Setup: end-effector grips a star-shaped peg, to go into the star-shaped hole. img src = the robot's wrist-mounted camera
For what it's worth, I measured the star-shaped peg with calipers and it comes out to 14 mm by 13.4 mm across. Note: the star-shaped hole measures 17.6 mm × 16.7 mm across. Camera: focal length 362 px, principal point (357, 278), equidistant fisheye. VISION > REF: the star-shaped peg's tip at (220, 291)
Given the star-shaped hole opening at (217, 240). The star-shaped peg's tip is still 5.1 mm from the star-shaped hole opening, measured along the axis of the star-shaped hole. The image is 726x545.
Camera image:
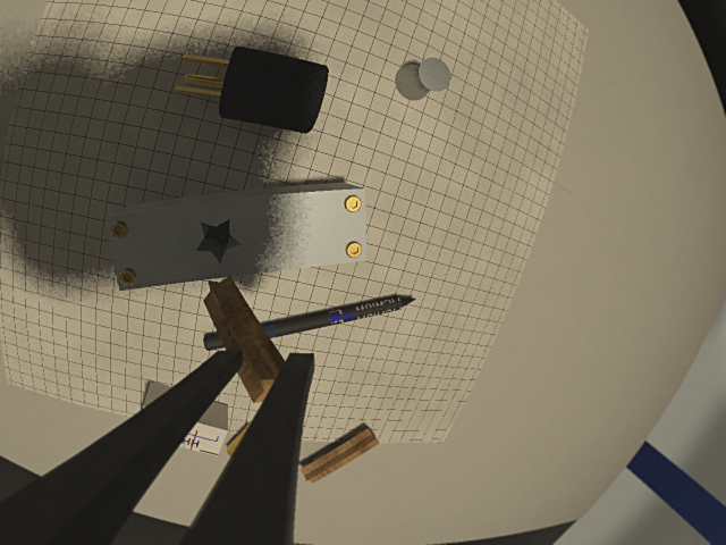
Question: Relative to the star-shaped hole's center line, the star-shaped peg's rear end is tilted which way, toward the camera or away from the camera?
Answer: Away

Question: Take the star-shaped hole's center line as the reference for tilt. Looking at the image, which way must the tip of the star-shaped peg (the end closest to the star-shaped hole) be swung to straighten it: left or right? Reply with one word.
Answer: right

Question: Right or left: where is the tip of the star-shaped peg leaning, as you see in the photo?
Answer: left

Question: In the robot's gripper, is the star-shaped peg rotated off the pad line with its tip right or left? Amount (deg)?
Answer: Left, 34°

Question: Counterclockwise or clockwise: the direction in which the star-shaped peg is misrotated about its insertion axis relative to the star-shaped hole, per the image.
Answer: clockwise

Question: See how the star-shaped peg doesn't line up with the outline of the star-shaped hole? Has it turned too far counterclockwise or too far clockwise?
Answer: clockwise

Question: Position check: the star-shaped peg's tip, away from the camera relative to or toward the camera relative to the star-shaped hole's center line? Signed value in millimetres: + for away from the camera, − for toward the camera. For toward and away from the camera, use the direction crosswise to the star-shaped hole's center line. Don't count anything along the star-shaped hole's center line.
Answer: 18

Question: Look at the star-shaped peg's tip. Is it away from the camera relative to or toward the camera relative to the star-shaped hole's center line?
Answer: Away
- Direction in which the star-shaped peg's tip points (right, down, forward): [-0.56, -0.48, 0.68]
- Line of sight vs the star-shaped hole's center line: 14°
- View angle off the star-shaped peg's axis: 35°
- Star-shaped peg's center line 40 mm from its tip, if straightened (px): (213, 344)
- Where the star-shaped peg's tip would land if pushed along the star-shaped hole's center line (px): (220, 286)
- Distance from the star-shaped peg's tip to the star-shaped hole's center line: 18 mm
